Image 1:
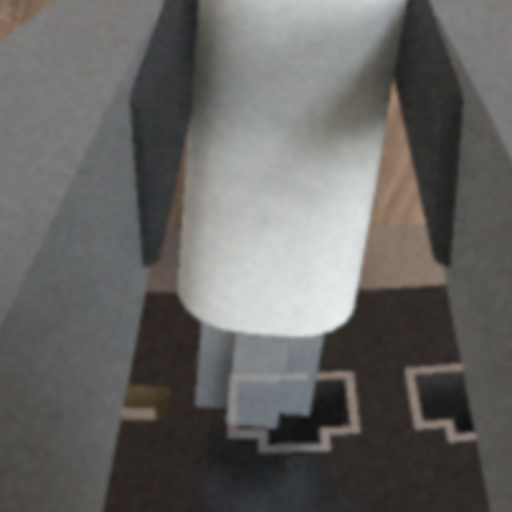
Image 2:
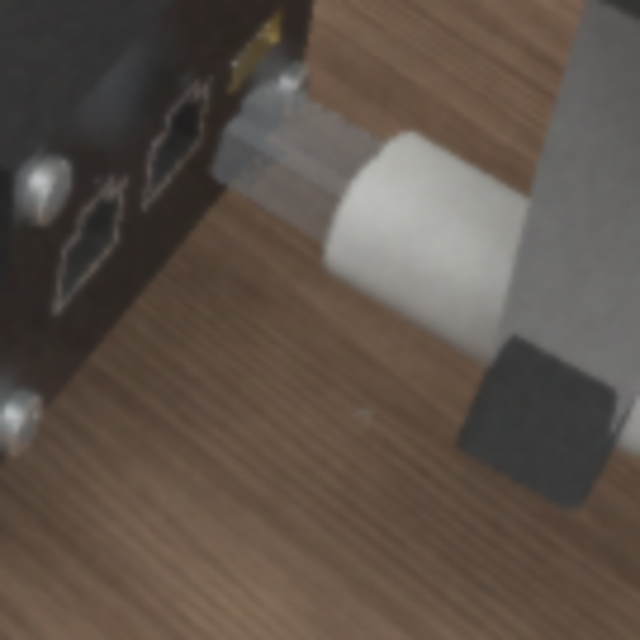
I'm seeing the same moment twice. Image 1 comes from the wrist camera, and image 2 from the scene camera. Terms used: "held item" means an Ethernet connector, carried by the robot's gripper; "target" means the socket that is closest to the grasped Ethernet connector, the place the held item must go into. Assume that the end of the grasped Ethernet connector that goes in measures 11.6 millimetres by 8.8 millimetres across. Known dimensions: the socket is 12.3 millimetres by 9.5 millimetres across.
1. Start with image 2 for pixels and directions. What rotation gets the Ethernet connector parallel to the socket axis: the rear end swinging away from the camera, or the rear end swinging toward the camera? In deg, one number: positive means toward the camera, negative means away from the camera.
-1
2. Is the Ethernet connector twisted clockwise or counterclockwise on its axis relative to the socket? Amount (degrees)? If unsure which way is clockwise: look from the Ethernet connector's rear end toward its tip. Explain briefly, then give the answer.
Across its tip, its midline runs from [235, 158] to [253, 96]
Matched to the socket, that would run from [236, 157] to [252, 97]
So it's rolled about 2° clockwise
=> Clockwise, 2°
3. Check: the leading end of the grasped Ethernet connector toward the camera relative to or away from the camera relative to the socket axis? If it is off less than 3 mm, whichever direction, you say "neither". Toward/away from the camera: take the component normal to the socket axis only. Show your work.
Image 2: tip at [244, 127], socket at [176, 144]
Image 1: tip at [253, 390], socket at [292, 404]
Let g be the gap along the axis, d the offset away from image 2's camera, and s the offset downward in image 2
s ≈ -4.5 mm
In image 2 it looks 5.9 mm out along the axis: 0.96 g + 0.28 d = 5.9
In image 1 it looks -4.1 mm across the axis (right is positive): -0.78 d + 0.62 s = -4.1
Solving: g = 5.7 mm, d = 1.7 mm
=> neither
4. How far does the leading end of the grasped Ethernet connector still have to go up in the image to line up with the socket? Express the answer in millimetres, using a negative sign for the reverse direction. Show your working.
Tip at [244, 127], socket at [176, 144]
Gap along the axis ≈ 5.7 mm
Pushed straight in, it lands at [195, 107]
Its miss has a component of 42.1 px up in the image
Scale that way ≈ 9.27 px/mm
Offset = 42.1 / 9.27 = 4.5 mm
=> -4.5
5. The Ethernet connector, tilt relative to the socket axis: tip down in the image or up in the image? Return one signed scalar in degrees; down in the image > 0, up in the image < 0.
-8
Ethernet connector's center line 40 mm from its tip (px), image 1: [293, 65]
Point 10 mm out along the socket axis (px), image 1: [292, 348]
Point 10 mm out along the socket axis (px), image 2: [261, 181]
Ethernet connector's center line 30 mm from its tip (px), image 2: [491, 273]
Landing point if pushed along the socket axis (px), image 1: [254, 420]
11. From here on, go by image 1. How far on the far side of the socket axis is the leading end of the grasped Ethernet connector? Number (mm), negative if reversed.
-2.4
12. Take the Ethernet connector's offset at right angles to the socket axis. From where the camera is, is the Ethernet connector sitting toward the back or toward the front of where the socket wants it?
front
